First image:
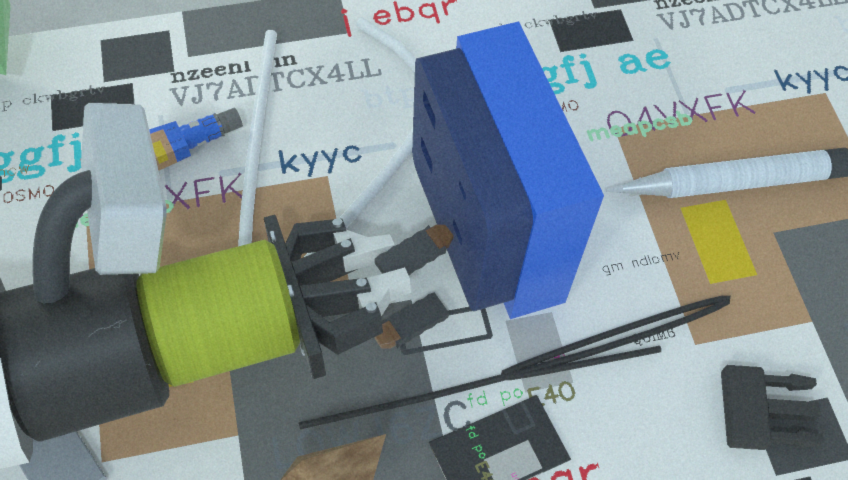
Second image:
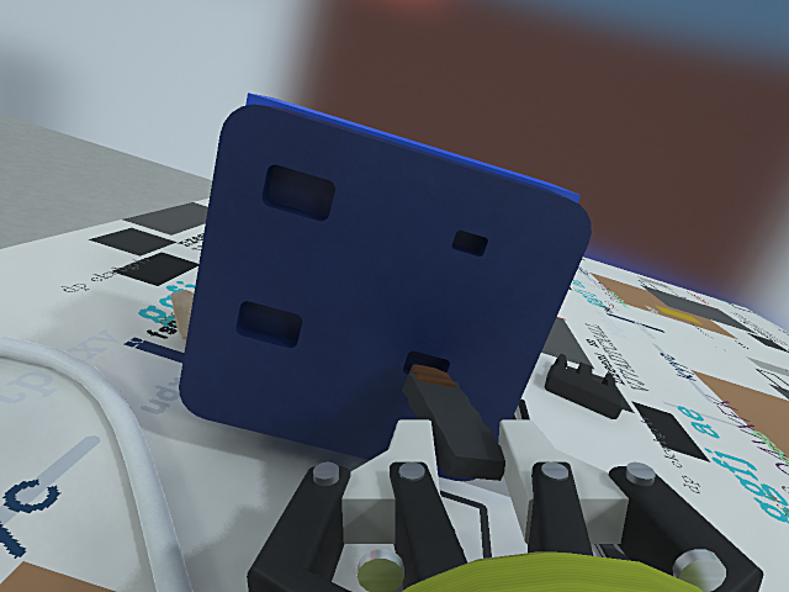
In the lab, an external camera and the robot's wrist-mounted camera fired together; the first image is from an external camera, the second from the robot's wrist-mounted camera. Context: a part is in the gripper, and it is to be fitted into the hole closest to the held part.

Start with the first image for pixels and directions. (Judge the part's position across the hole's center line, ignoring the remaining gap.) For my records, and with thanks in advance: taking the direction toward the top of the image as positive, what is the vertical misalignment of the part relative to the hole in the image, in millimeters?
+1 mm
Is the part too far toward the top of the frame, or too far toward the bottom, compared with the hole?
Too far toward the top
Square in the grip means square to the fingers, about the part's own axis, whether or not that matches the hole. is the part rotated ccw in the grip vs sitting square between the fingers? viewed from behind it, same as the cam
no
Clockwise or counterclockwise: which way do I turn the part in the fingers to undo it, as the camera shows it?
counterclockwise
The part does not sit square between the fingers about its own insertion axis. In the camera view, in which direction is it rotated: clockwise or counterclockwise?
Clockwise
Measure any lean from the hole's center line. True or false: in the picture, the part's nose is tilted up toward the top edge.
True
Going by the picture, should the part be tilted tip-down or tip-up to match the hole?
tip-down
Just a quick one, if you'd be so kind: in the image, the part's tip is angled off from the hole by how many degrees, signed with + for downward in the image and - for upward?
-15°
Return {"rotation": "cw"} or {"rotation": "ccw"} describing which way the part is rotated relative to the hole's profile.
{"rotation": "cw"}
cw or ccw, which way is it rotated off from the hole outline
cw
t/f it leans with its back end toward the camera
true
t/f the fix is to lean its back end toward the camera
false
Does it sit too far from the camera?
Yes.
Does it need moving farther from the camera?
No.
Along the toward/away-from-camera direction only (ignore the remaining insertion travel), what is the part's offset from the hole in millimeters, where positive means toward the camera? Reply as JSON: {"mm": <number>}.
{"mm": -1}
